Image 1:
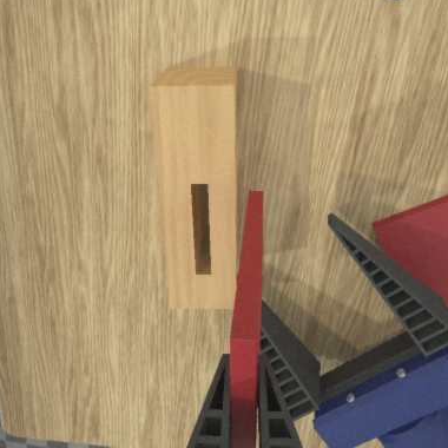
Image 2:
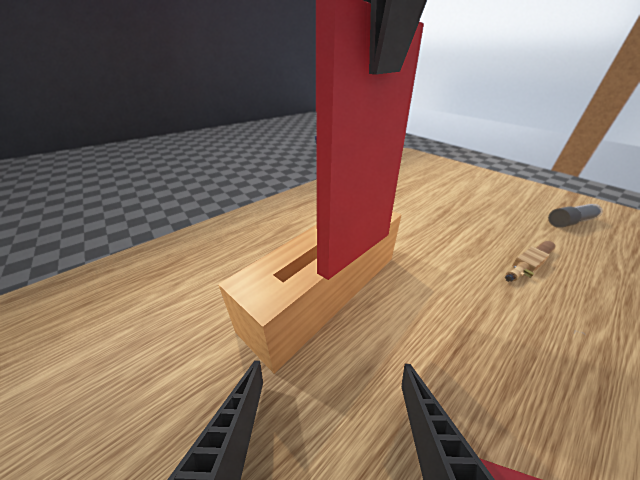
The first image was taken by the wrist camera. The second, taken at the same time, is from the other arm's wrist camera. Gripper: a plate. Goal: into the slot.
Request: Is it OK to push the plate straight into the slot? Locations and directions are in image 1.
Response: Not yet. Swing the plate's rear end 3.7 deg to the right and 4.0 deg away from the viewer, pivoting on its tip. Shift the plate 2.7 cm to the left and 0.6 cm away from the viewer. Then push it straight in.
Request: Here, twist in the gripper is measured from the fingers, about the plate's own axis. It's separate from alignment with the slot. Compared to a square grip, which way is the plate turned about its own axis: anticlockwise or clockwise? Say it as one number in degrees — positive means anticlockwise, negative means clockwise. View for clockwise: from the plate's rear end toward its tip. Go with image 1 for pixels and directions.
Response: -0.1
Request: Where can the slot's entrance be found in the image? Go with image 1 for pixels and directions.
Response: (201, 231)
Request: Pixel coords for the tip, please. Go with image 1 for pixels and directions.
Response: (255, 241)
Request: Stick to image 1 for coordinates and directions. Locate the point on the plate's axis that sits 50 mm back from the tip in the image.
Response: (250, 312)
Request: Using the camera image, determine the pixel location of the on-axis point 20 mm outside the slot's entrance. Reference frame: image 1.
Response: (197, 255)
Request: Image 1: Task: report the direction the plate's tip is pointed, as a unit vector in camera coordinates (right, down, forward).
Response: [0.10, -0.31, 0.95]
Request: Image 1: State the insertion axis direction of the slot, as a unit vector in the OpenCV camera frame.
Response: [0.04, -0.38, 0.92]
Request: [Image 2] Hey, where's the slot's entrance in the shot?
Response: (313, 254)
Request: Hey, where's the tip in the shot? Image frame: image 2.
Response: (356, 252)
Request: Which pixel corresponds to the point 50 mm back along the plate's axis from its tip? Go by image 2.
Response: (366, 150)
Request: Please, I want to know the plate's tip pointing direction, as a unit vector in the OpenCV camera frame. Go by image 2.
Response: [0.00, 0.85, 0.53]
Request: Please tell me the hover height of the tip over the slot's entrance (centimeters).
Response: 1.4 cm
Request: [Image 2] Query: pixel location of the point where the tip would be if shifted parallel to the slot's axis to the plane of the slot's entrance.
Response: (354, 272)
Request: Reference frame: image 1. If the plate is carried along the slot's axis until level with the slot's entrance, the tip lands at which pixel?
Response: (255, 225)
